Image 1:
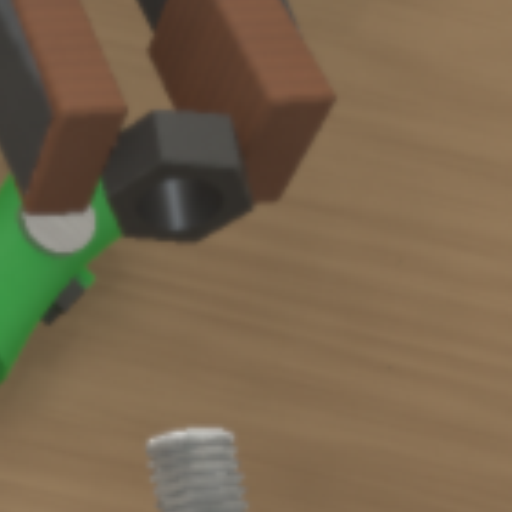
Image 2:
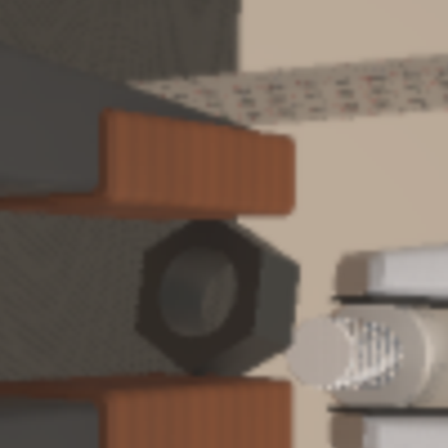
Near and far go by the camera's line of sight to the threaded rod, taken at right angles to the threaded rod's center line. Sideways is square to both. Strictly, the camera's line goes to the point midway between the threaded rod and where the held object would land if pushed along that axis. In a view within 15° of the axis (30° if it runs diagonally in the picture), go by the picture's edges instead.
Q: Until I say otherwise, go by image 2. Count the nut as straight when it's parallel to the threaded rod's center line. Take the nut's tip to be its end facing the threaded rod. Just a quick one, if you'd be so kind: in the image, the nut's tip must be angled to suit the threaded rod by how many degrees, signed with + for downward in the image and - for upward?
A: -8°
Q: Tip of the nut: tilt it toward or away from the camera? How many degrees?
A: Away, 13°
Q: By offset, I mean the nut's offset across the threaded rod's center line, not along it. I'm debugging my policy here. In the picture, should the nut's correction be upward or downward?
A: Downward
